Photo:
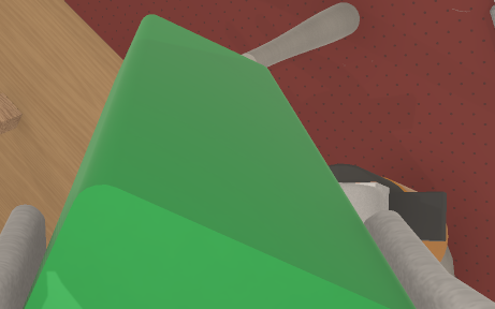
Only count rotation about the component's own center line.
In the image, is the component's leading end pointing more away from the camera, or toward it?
Away
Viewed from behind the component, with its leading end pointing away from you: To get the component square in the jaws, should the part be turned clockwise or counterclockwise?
Counterclockwise
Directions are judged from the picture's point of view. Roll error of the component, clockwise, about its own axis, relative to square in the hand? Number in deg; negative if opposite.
24.2
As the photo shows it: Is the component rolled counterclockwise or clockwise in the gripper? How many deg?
24.2° clockwise
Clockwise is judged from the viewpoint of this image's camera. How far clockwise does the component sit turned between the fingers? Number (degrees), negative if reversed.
24.2
